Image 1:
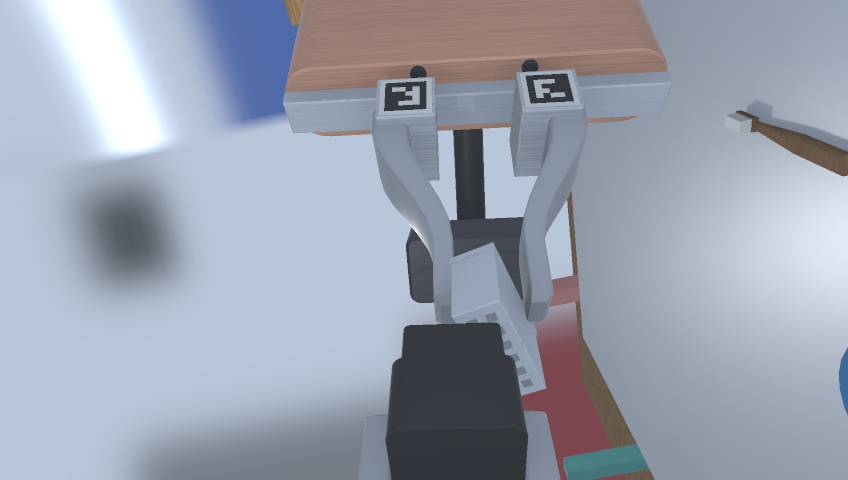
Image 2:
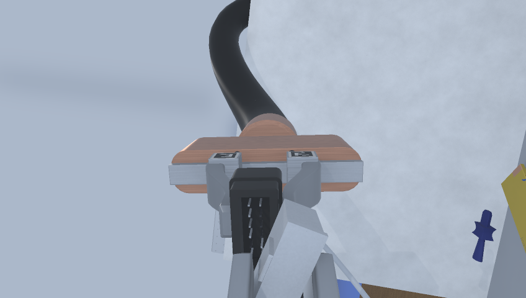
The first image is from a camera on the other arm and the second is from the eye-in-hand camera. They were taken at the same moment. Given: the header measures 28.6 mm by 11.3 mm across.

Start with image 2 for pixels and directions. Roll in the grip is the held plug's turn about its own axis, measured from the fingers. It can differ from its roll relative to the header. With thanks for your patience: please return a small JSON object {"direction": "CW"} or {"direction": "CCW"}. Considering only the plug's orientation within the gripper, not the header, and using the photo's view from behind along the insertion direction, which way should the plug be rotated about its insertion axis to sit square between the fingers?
{"direction": "CCW"}
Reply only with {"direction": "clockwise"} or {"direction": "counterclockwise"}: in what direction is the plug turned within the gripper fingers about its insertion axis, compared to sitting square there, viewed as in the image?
{"direction": "clockwise"}
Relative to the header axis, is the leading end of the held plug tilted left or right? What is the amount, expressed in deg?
left, 1.4°
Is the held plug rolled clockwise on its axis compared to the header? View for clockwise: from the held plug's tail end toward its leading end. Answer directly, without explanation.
yes
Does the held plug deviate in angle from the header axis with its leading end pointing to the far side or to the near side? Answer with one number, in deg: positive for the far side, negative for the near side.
1.5
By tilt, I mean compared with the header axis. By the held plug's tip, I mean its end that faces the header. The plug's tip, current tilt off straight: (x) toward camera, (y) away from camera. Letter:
y
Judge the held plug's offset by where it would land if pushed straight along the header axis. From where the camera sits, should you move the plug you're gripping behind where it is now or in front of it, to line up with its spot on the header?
Behind
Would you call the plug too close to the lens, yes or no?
Yes
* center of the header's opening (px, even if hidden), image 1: (454, 388)
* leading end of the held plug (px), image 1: (501, 354)
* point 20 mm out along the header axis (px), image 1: (451, 321)
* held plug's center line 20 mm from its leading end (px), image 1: (494, 298)
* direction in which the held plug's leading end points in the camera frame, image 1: [-0.04, 0.54, -0.84]
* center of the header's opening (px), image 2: (255, 233)
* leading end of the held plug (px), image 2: (283, 241)
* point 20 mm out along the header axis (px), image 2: (250, 262)
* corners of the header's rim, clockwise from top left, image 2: (238, 197), (269, 197), (271, 268), (241, 268)
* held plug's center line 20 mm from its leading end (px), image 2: (286, 274)
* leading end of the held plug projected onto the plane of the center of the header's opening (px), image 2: (283, 226)
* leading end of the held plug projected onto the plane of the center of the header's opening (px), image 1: (507, 396)
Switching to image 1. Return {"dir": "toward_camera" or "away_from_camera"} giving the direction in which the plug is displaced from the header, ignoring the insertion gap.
{"dir": "away_from_camera"}
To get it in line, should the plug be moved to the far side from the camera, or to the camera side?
To the camera side, 4 mm.
